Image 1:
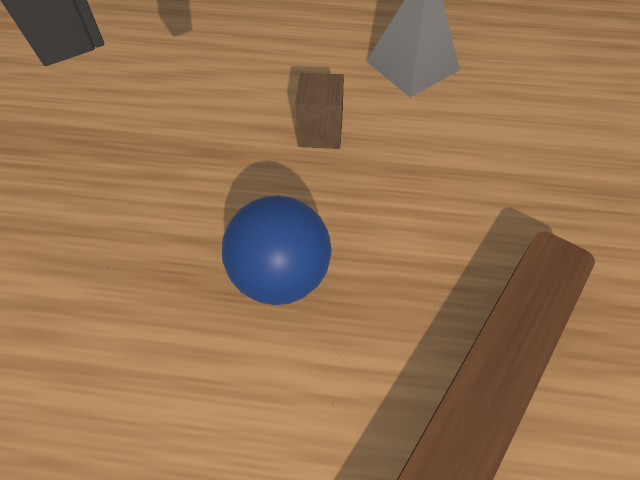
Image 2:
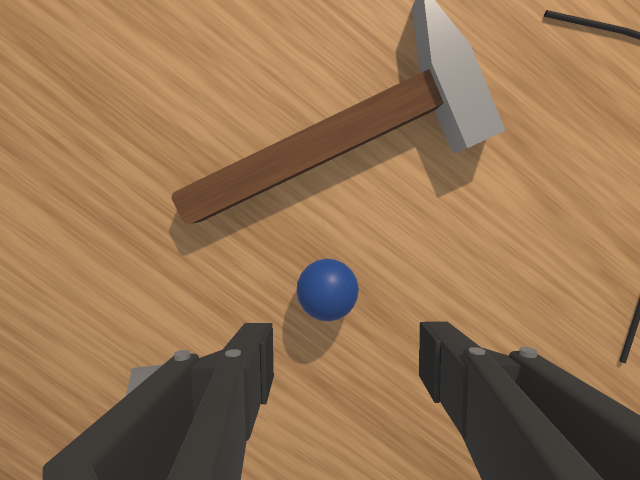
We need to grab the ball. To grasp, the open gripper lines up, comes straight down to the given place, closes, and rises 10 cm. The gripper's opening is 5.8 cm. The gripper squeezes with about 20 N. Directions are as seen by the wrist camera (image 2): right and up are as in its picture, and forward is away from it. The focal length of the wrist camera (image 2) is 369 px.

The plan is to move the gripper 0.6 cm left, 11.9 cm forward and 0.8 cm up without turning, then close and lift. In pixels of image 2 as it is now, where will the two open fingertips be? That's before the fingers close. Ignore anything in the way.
(286, 289) and (366, 288)

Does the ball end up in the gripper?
Yes.
